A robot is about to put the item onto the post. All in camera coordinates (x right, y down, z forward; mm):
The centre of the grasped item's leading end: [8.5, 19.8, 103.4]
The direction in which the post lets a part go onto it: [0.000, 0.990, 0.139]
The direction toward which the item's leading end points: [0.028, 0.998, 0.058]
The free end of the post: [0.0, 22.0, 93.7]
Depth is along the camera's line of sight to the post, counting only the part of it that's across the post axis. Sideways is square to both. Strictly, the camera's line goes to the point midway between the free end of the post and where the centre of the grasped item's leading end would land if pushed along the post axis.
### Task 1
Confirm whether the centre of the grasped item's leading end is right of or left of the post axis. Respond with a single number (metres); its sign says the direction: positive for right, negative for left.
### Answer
+0.0080
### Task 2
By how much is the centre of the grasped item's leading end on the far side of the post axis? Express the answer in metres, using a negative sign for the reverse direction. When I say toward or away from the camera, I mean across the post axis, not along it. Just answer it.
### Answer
+0.0103
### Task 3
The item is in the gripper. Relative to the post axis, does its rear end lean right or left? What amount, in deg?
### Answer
Left, 2 degrees
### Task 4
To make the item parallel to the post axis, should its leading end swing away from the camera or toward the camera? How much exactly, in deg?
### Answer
Away, 5 degrees
